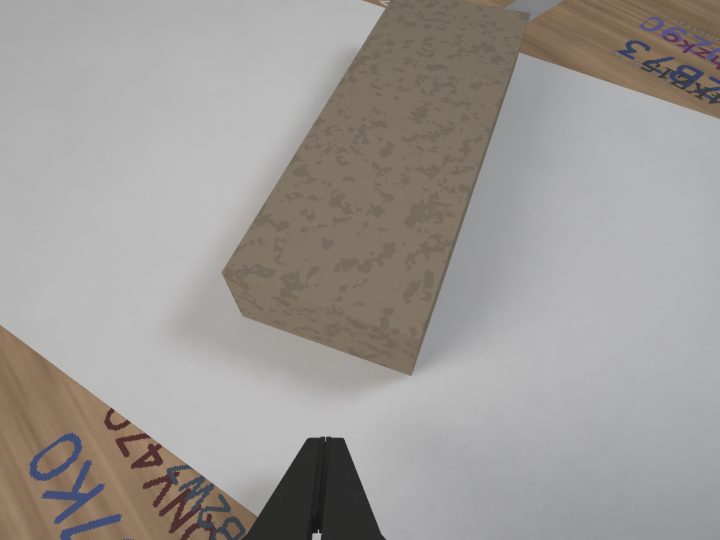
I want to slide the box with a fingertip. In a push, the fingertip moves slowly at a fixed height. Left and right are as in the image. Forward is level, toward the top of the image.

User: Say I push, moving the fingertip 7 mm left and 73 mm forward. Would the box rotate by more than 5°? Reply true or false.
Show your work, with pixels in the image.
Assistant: The push goes from [326, 443] to [313, 216].
In the image, it goes mostly up.
The center of mass is at [403, 147]. Projected to the push's height, it's at [404, 137].
The push's line passes left of the center of mass.
Pushing up, left of the center of mass, turns it clockwise.
Answer: true

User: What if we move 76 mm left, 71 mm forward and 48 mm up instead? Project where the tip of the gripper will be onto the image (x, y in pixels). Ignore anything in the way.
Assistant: [21, 107]

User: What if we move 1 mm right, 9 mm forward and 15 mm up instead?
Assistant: [329, 392]

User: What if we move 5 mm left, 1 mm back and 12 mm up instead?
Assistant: [299, 436]

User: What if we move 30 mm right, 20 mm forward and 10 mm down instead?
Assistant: [431, 379]

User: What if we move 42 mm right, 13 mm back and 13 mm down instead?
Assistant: [488, 504]
